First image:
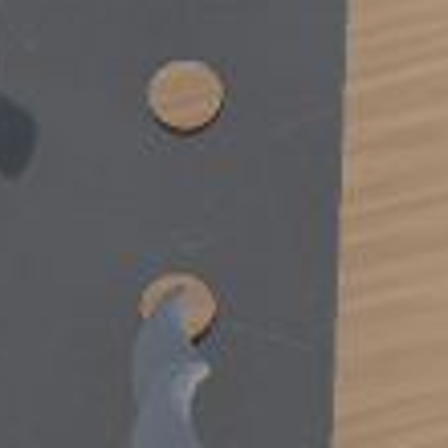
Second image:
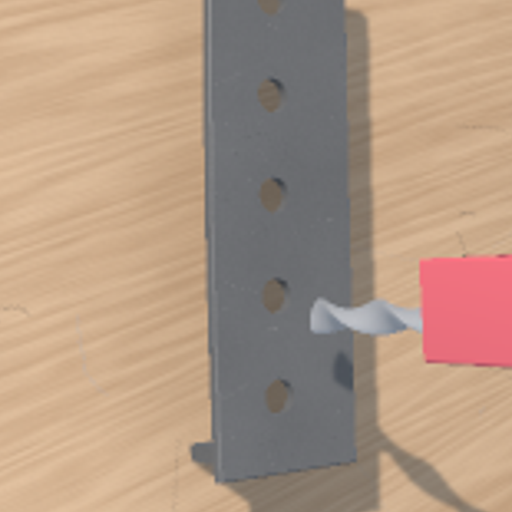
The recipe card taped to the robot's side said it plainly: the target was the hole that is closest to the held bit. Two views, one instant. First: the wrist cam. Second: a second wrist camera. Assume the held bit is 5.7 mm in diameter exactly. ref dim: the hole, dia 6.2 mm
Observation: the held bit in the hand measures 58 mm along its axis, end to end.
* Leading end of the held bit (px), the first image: (171, 321)
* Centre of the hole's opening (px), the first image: (177, 312)
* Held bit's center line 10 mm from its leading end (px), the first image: (171, 377)
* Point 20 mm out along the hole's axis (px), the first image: (178, 424)
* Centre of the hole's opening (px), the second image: (276, 296)
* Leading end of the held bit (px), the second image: (316, 316)
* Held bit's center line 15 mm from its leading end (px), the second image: (377, 316)
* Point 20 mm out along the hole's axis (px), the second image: (352, 295)
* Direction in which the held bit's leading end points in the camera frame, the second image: [-0.69, -0.02, 0.73]
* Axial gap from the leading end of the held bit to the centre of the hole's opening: 10 mm
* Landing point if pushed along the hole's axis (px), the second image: (280, 315)
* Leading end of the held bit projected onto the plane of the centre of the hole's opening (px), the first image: (171, 270)
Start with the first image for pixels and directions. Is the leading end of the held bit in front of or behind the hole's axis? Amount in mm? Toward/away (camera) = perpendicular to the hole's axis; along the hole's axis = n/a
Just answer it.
3 mm in front
